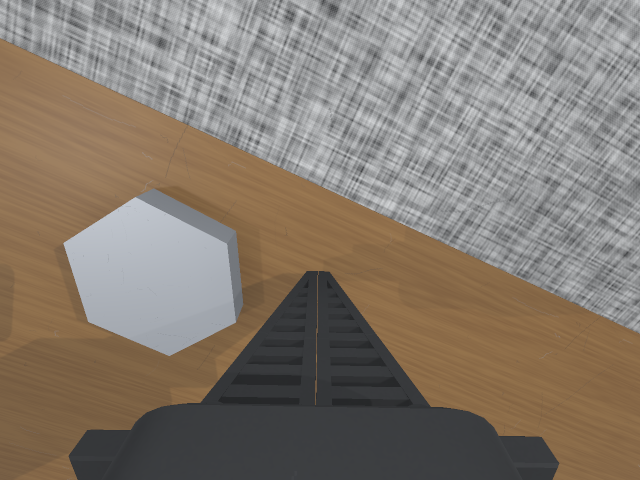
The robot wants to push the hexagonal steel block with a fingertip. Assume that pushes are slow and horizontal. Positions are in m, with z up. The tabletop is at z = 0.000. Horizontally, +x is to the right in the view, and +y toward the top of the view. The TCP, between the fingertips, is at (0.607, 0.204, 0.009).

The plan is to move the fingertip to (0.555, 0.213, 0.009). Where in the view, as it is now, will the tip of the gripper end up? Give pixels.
(185, 261)

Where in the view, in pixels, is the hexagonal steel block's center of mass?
(161, 276)

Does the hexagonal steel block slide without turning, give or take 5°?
No.
